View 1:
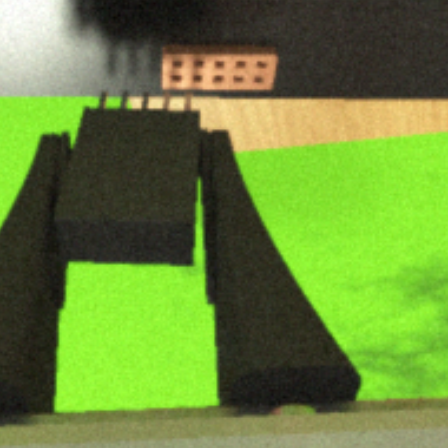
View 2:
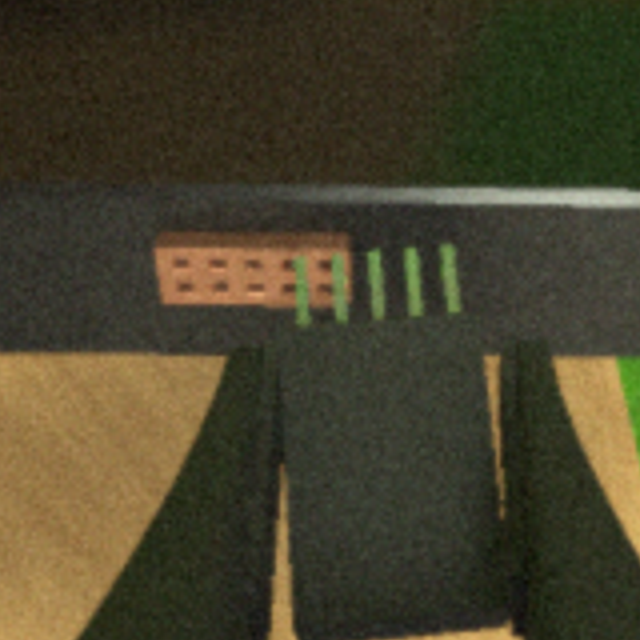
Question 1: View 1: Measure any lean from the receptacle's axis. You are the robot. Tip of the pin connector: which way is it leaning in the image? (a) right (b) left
a
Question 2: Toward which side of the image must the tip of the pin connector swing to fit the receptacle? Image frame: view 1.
Left
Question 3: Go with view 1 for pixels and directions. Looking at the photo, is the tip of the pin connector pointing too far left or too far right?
It's pointing too far right.
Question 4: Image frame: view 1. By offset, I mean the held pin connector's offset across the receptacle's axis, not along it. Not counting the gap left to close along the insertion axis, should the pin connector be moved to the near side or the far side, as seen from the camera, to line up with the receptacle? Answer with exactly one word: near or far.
near
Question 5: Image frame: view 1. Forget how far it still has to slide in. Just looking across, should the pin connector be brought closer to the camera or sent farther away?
closer
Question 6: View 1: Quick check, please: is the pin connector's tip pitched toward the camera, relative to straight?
No
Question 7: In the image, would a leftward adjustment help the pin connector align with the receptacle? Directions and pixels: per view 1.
No
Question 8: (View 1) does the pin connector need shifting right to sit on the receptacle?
yes
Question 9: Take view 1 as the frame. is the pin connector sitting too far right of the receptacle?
no
